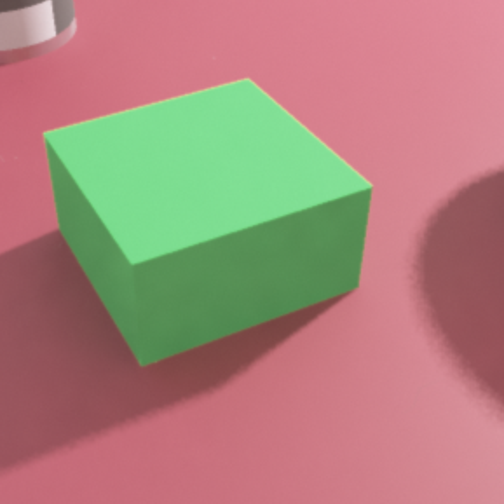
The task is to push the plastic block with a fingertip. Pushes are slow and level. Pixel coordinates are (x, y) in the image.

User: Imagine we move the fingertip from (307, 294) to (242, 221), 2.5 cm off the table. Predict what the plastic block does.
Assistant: It slides along with almost no turn.
